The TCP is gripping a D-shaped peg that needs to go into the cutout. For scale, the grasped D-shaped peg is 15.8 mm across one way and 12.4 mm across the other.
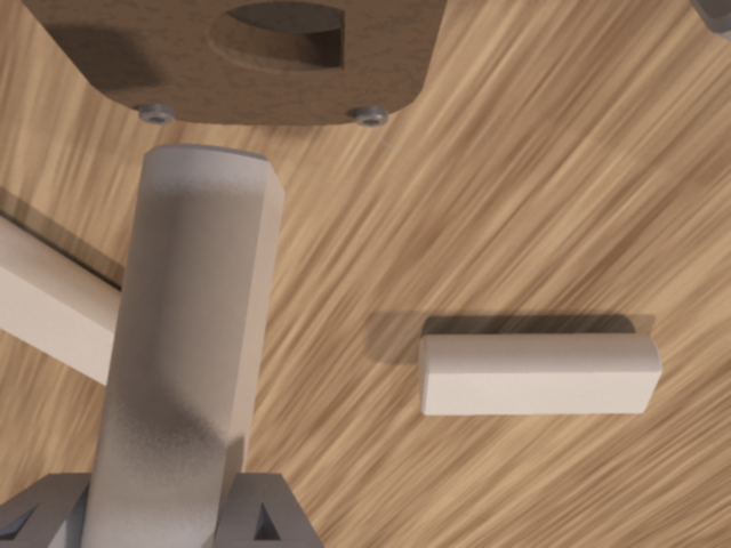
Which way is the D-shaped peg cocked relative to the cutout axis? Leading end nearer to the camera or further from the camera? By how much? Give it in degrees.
Nearer, 3°
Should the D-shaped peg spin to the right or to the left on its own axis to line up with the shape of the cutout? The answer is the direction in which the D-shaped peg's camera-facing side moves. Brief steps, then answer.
Across its leading end, its midline runs from (172, 158) to (290, 173)
Matched to the cutout, that would run from (171, 157) to (290, 174)
So it's rolled about 2° to the left
So: Right
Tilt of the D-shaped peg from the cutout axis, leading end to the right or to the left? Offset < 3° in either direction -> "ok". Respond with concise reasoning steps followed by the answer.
Leading end at (231, 165)
30 mm back along its center line: (181, 489)
If it were straight, that would be at (223, 494)
The difference has a component of 42.9 px to the left
At about 11.39 px/mm, that's 42.9 / 11.39 = 3.8 mm
Its back end leans asin(3.8 / 30) = 7° that way, so its leading end points to the right
So: Right
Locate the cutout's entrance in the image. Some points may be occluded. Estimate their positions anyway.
(293, 42)
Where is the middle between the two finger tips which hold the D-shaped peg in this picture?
(167, 491)
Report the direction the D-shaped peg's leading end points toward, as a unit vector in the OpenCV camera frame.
[0.13, -0.99, 0.10]
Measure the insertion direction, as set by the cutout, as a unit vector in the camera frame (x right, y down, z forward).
[0.00, -0.99, 0.14]
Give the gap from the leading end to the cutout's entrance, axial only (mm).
12.6 mm
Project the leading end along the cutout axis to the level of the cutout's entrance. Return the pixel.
(234, 38)
